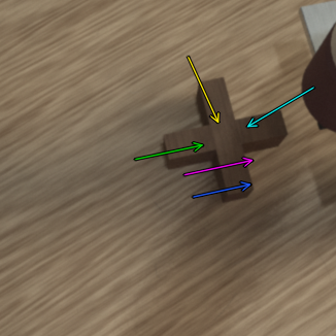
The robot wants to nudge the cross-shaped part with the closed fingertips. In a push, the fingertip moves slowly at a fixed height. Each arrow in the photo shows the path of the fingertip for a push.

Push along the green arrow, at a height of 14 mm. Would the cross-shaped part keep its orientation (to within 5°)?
Yes
